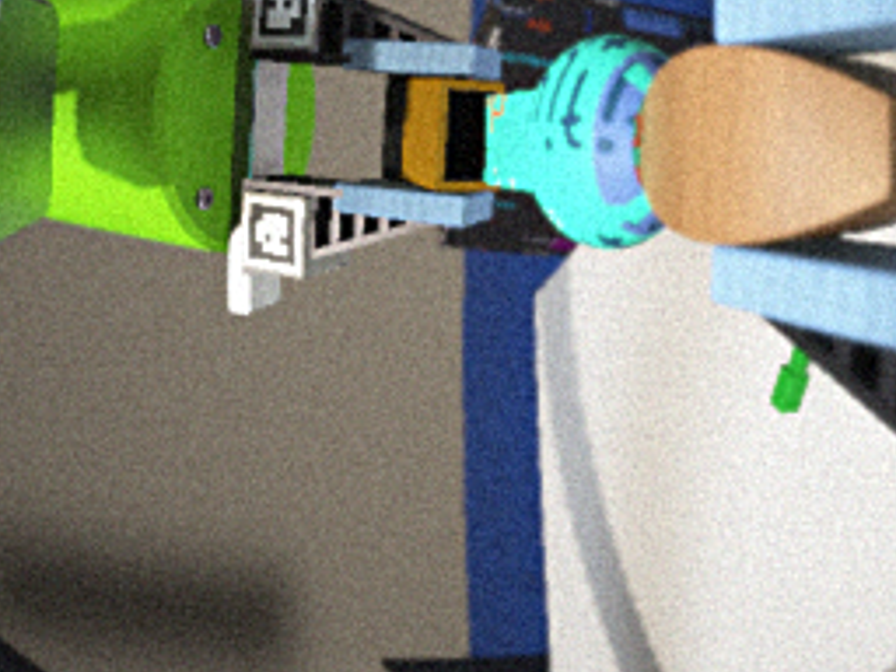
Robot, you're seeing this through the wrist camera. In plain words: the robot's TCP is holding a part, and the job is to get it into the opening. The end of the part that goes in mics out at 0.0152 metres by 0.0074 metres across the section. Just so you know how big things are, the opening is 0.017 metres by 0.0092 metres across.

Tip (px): (504, 140)
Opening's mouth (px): (469, 136)
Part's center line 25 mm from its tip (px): (573, 142)
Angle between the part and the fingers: 0°
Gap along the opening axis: 12.3 mm
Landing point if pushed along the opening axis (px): (478, 136)
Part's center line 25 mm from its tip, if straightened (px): (571, 151)
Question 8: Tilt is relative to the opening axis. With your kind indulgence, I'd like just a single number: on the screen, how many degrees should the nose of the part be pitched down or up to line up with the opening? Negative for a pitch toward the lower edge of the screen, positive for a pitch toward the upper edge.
+3°
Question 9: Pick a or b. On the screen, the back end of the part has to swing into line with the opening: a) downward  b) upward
a
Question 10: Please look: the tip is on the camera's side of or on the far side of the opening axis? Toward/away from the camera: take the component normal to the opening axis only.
Far side
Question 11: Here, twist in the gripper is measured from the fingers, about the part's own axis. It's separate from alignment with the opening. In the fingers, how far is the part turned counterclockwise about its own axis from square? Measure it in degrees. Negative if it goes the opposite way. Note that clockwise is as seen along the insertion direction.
0
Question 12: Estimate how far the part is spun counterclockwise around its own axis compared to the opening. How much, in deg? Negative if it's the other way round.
1
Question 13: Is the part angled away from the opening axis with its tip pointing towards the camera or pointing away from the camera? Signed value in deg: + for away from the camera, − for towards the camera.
0
